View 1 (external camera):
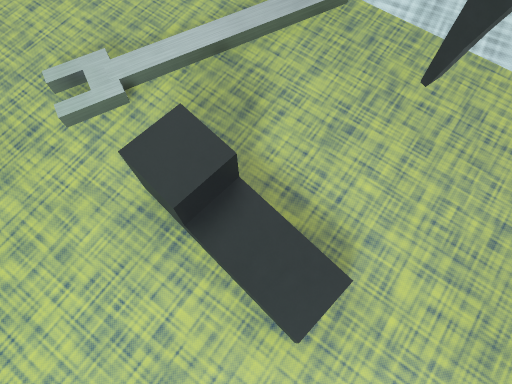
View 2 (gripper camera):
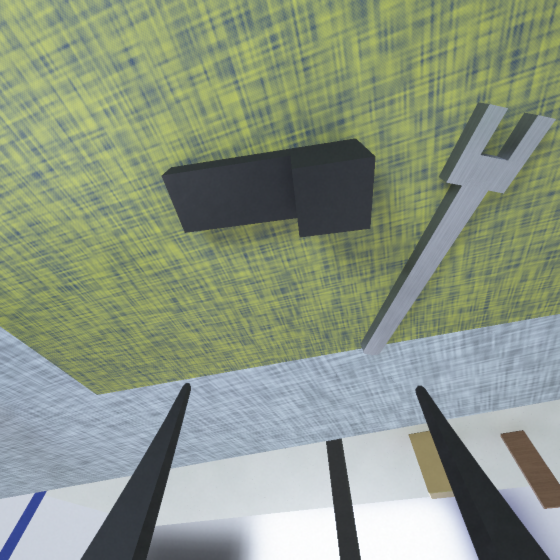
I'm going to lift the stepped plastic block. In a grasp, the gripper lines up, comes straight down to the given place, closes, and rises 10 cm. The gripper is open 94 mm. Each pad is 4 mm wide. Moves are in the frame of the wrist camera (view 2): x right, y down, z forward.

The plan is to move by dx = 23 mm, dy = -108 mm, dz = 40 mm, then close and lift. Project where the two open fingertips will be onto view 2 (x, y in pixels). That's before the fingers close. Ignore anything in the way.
(254, 167) and (420, 169)

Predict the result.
It's held firmly, and lifts cleanly.

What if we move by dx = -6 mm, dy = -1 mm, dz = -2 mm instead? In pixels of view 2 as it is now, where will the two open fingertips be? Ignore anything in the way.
(173, 384) and (404, 386)

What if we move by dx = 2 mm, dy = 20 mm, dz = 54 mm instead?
(223, 383) and (375, 385)

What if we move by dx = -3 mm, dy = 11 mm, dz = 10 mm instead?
(191, 400) and (398, 402)
